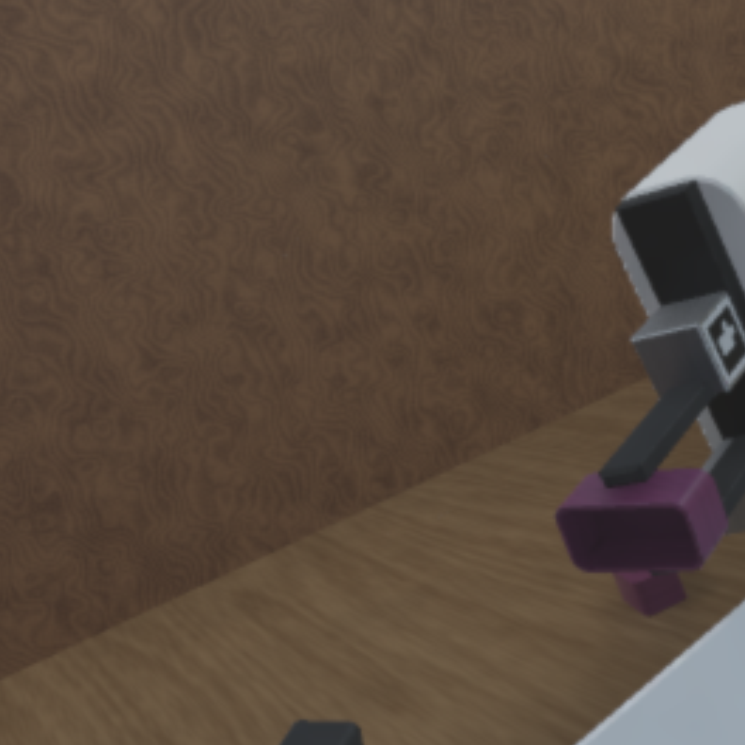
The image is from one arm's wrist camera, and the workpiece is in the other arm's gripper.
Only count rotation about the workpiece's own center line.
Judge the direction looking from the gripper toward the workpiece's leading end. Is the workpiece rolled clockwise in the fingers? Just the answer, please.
No
